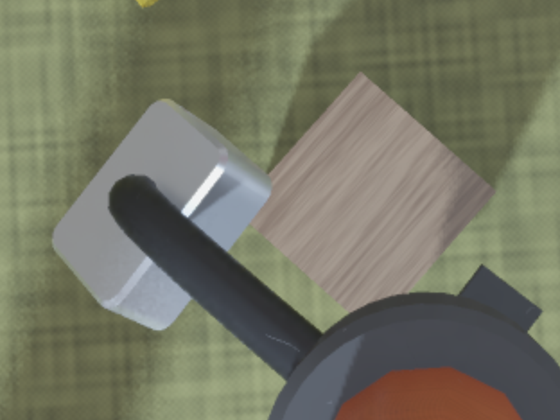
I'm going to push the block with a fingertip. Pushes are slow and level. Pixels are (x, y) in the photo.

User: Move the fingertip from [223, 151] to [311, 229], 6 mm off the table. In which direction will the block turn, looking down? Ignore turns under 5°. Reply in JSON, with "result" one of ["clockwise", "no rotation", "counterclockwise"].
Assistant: {"result": "counterclockwise"}
